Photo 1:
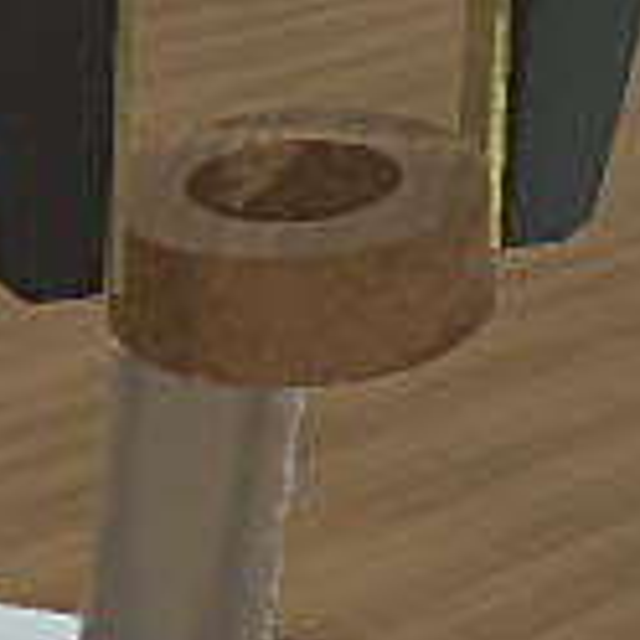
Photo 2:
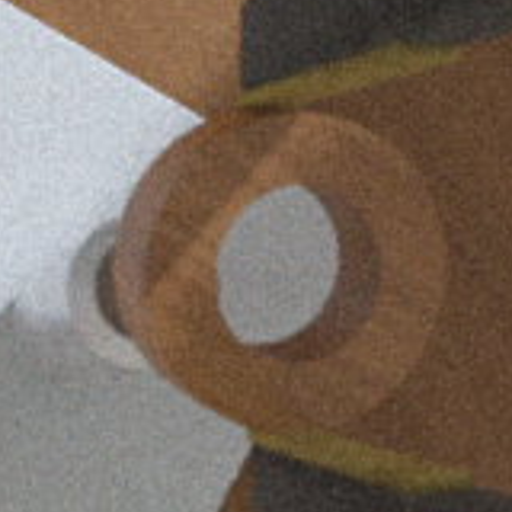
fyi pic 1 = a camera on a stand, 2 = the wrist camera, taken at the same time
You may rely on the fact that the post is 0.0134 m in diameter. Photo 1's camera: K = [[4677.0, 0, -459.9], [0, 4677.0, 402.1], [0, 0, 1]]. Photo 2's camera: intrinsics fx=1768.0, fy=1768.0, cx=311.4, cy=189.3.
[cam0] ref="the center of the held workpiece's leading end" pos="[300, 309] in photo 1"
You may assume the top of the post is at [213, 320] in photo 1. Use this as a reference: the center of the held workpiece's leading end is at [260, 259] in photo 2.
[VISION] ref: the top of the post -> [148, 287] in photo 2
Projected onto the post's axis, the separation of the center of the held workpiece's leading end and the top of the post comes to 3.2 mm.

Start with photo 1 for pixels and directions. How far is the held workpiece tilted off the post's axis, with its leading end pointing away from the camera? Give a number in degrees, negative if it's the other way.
11
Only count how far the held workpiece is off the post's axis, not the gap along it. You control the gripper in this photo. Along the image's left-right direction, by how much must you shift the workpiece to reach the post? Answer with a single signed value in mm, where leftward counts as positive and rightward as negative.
+6 mm
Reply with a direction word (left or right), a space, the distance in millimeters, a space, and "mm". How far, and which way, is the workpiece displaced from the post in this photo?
right 6 mm
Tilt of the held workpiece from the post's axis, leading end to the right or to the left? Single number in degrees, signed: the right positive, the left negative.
10
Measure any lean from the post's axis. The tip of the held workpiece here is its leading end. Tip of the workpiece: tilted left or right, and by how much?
Right by 10°
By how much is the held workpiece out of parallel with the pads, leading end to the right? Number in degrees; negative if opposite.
7
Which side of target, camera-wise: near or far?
Near.
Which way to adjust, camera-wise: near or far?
Far.
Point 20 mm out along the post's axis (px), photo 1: [248, 35]
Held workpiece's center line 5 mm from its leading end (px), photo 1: [296, 241]
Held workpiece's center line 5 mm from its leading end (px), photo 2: [280, 267]
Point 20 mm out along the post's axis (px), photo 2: [201, 261]
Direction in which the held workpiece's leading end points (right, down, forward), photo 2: [-0.37, -0.08, 0.93]
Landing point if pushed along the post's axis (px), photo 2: [250, 264]
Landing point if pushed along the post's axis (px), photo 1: [294, 355]
